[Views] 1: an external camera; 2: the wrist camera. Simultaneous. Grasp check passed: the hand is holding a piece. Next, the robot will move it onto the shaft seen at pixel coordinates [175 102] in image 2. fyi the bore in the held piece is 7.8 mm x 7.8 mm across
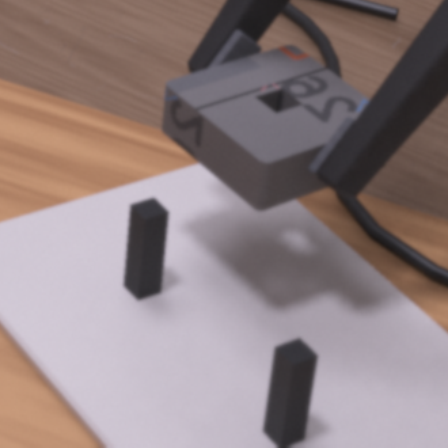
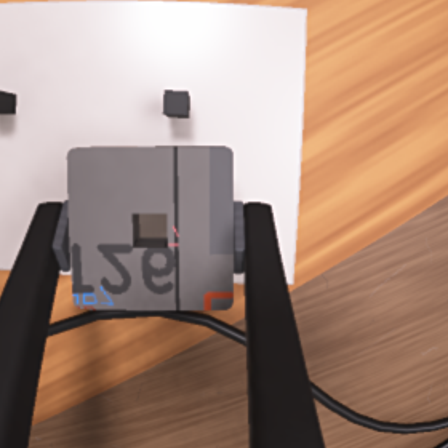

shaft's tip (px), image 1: (149, 208)
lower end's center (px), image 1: (272, 148)
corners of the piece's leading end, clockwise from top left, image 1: (158, 130), (285, 89), (388, 166), (258, 213)
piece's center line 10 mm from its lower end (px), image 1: (277, 110)
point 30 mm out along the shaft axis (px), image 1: (160, 92)
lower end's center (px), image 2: (155, 221)
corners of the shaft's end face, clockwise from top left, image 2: (163, 89), (188, 90), (187, 114), (162, 114)
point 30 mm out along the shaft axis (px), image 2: (167, 91)
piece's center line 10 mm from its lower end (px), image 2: (151, 228)
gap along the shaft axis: 9.1 mm
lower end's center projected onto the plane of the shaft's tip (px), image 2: (158, 216)
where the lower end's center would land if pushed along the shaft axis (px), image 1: (268, 181)

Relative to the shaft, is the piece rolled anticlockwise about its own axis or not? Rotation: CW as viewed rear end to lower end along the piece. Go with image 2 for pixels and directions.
yes

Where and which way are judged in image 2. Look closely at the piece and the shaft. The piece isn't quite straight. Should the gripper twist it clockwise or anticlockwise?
clockwise

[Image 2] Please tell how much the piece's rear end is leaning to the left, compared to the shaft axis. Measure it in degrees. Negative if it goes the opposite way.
0.0

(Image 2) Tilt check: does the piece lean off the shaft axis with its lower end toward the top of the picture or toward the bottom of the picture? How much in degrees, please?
0.0°

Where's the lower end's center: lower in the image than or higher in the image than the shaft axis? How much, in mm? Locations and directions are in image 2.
29.9 mm lower
